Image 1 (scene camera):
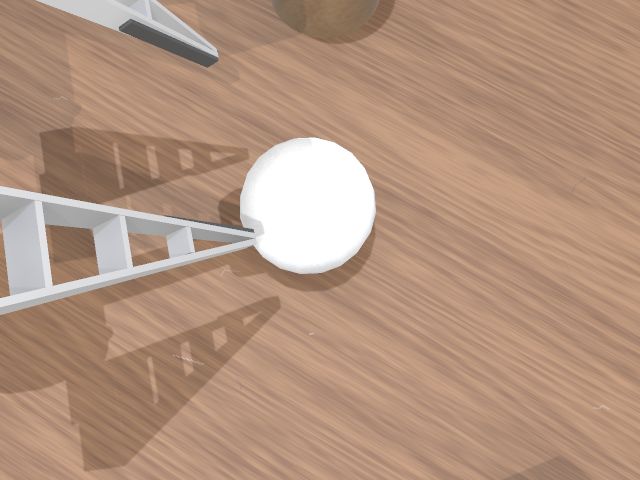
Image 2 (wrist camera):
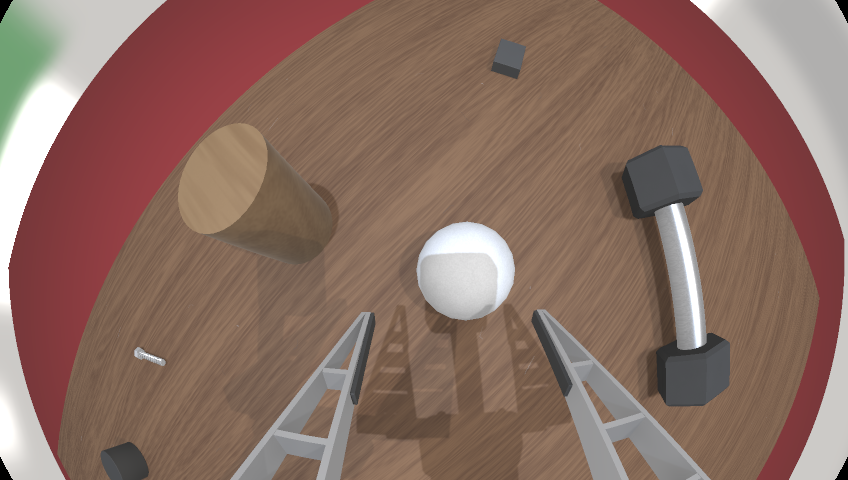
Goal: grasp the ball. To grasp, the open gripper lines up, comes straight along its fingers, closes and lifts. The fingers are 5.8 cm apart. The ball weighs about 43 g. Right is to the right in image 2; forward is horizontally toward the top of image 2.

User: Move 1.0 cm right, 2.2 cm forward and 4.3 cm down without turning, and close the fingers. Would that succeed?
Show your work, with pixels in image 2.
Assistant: Open fingertips: (409, 271) and (520, 270)
Their height above the table: 3.1 cm
Way in: clear.
The fingers overlap it by 2.1 cm from their tips.
Width at the pads: 4.9 cm
Once gripped, the pads press on it about 15° from head-on.
Weight: about 43 g
Center of mass: (465, 270)
The pads can hold that.
Answer: Yes

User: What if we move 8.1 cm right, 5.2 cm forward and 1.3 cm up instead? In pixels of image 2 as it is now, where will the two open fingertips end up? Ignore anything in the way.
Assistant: (585, 173) and (681, 184)

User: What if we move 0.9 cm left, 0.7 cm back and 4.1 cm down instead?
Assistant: (371, 326) and (487, 326)
